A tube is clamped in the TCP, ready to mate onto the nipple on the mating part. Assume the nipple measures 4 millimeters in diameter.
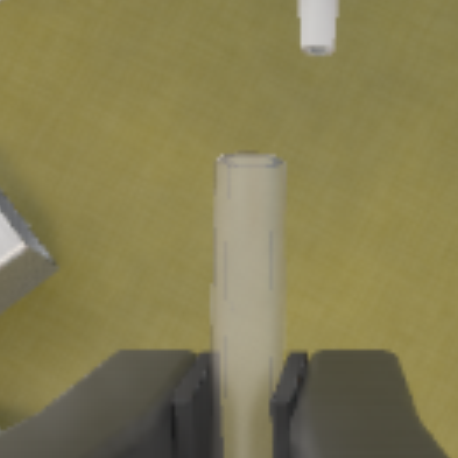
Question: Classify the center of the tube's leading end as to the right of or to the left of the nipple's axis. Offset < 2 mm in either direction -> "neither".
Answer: left

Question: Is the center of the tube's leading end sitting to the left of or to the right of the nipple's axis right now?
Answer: left

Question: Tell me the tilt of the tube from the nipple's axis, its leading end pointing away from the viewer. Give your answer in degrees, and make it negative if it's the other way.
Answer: 0

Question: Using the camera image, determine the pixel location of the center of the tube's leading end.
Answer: (250, 160)

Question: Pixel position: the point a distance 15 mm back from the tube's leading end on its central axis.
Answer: (248, 313)

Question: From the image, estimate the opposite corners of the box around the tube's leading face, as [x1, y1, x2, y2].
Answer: [214, 151, 286, 169]

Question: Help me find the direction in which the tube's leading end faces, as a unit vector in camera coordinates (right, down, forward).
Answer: [0.00, -0.99, 0.11]

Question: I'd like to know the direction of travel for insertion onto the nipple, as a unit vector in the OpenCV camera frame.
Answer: [0.00, -0.99, 0.11]

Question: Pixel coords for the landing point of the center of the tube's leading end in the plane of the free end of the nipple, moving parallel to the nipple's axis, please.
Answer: (252, 51)

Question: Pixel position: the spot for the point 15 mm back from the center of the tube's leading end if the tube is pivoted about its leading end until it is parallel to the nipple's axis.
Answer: (248, 313)
